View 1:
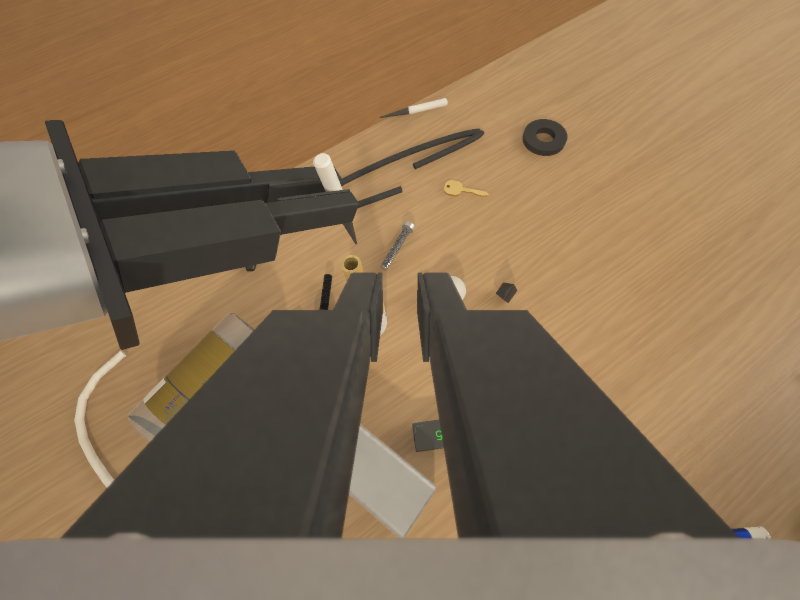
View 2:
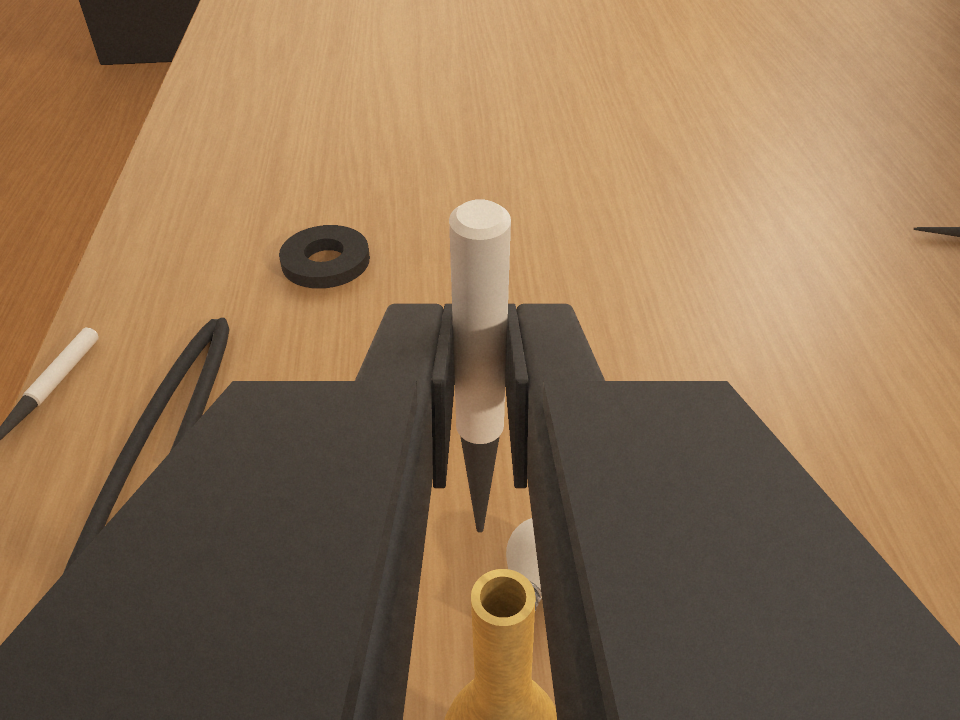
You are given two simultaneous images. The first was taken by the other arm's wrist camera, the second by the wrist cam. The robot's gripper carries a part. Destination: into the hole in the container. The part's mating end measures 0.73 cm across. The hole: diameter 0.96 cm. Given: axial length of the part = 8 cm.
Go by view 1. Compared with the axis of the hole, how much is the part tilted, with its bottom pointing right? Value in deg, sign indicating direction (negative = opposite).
5

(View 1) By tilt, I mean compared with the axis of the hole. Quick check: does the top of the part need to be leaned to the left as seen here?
No.

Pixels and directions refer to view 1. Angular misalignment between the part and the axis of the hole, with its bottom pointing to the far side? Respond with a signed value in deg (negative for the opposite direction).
2

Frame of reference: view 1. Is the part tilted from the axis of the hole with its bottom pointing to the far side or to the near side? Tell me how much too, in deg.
far side, 2°

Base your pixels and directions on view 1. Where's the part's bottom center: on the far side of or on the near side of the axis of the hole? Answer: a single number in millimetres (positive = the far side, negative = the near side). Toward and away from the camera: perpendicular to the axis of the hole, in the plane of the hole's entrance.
6

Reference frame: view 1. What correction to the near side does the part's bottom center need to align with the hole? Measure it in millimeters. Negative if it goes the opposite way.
6

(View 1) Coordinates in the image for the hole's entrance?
(351, 263)

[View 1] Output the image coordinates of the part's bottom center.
(356, 243)

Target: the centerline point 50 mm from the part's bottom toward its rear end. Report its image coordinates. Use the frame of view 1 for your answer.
(337, 197)

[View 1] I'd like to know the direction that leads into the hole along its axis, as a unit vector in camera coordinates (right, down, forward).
[0.03, 0.41, 0.91]

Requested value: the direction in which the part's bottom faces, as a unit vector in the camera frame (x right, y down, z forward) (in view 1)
[0.10, 0.35, 0.93]

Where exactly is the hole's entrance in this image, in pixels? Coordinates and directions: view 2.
(503, 596)

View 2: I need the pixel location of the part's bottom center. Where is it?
(479, 529)

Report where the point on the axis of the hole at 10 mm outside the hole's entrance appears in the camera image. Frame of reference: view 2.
(503, 569)

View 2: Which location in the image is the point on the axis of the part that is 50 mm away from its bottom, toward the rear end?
(479, 366)

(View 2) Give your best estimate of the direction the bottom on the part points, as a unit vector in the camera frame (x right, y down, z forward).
[0.00, 0.67, 0.74]

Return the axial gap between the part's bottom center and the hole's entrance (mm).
12 mm

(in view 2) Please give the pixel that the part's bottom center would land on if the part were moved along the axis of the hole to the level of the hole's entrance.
(480, 563)

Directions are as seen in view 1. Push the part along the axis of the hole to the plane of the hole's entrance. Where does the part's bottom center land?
(358, 252)
